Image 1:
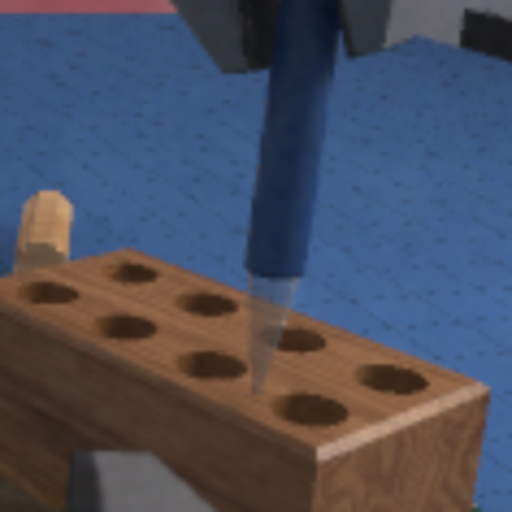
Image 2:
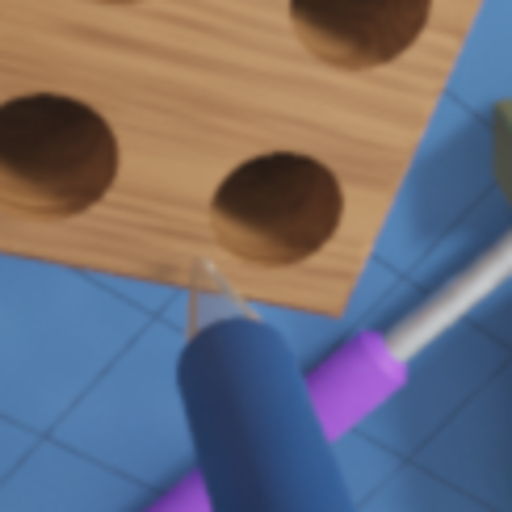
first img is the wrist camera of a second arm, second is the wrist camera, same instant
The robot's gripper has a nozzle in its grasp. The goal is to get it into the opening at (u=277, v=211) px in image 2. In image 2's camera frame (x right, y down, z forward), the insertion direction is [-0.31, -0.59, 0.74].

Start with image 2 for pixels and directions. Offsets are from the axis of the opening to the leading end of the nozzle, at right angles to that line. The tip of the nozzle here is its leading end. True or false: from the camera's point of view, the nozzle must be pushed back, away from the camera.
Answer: False
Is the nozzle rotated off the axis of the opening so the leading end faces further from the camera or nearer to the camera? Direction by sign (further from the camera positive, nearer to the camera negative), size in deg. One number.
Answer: 8
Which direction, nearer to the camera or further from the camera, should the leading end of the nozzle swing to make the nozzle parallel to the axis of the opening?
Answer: Nearer
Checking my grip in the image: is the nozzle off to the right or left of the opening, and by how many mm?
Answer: Left, 9 mm
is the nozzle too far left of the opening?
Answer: yes
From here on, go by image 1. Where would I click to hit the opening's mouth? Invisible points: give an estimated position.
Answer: [308, 409]
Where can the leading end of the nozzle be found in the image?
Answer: [256, 392]
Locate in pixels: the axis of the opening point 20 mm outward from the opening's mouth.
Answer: [321, 297]
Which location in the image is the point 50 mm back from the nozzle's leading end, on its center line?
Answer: [298, 93]
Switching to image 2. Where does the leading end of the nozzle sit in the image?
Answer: [200, 264]
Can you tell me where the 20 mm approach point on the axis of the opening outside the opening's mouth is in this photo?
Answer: [322, 328]
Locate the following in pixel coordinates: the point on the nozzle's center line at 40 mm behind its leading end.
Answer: [275, 488]
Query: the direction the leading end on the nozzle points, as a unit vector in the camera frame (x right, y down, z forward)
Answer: [-0.31, -0.47, 0.83]
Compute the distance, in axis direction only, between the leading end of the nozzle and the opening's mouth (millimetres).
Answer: 2 mm
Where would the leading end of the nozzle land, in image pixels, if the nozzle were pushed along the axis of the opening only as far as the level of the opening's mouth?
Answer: [196, 251]
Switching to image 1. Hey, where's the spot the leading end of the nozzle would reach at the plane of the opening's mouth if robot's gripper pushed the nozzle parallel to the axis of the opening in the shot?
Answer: [255, 405]
